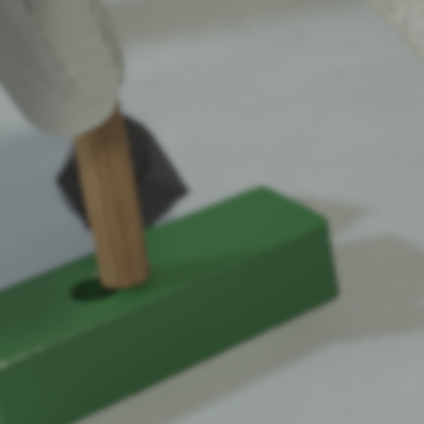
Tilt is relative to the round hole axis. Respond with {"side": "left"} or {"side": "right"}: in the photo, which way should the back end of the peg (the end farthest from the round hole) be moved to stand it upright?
{"side": "left"}

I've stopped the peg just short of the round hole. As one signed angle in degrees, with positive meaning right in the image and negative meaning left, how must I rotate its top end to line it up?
-2°

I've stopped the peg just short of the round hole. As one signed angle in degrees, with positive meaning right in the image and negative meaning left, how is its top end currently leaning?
2°

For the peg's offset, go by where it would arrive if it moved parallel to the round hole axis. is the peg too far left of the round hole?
no
